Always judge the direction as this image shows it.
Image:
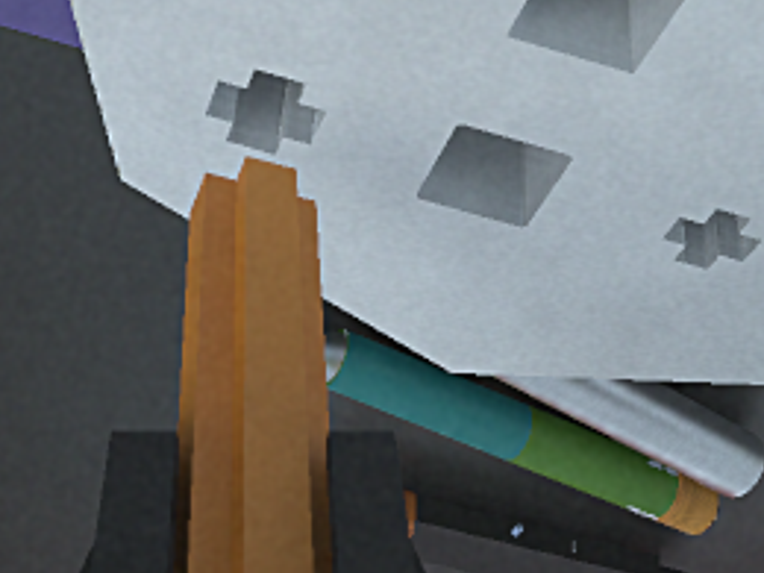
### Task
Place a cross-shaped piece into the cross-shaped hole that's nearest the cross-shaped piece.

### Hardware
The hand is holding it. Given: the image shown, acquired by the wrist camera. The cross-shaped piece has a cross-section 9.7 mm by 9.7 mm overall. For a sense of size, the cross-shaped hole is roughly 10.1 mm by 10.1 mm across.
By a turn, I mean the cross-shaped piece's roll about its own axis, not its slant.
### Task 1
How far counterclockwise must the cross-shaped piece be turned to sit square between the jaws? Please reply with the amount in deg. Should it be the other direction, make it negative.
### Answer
18
